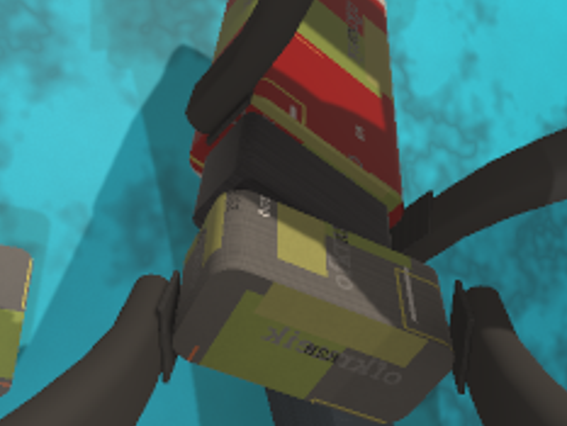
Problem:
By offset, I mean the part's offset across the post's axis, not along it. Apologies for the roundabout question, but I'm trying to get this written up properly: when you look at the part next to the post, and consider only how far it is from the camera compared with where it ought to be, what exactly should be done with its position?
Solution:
Move it farther from the camera
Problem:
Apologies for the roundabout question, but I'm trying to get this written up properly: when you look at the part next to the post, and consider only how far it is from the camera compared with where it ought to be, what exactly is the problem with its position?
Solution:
It's too close to the camera
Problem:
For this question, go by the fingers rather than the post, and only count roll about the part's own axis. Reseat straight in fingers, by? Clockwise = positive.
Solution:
-27.0°
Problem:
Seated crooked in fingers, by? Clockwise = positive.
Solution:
+27.0°
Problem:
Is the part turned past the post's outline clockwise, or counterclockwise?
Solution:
counterclockwise
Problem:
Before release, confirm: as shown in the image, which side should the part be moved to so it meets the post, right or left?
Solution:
Left
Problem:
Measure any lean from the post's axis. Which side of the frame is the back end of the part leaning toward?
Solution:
Right
